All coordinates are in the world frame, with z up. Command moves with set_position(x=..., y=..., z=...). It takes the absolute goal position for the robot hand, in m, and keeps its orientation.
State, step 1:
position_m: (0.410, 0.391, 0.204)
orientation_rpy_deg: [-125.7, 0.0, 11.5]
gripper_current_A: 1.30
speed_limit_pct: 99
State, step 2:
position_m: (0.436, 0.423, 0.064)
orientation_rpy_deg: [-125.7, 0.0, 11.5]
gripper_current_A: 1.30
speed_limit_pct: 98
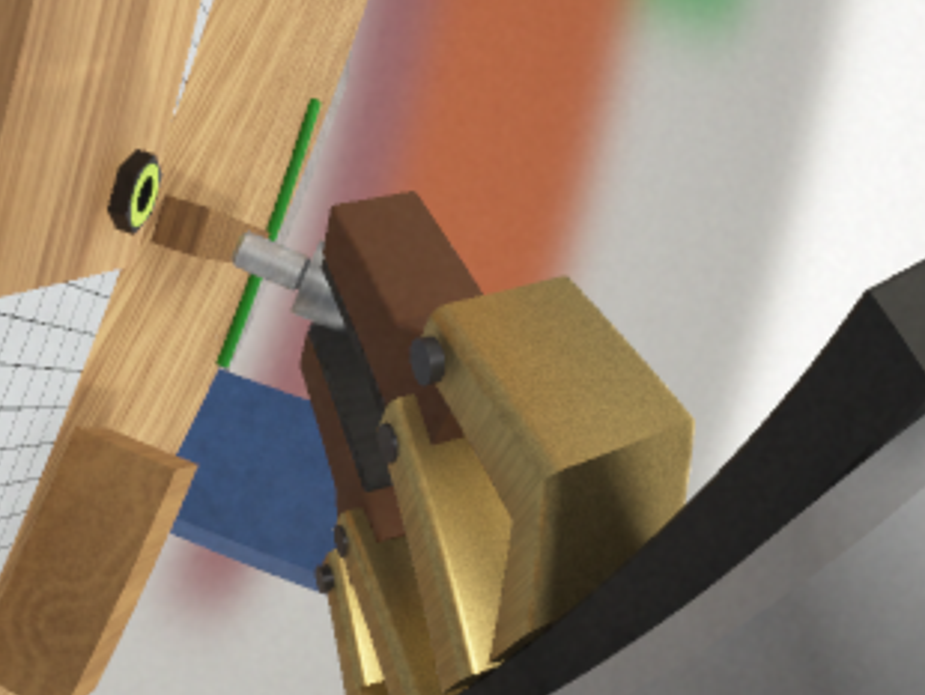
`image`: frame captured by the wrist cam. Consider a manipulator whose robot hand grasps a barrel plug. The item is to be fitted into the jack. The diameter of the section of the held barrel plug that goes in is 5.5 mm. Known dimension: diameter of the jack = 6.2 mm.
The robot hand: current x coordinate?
0.436
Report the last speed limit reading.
98%
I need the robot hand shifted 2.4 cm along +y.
set_position(x=0.436, y=0.447, z=0.064)
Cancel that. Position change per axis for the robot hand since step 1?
(0.026, 0.032, -0.140)
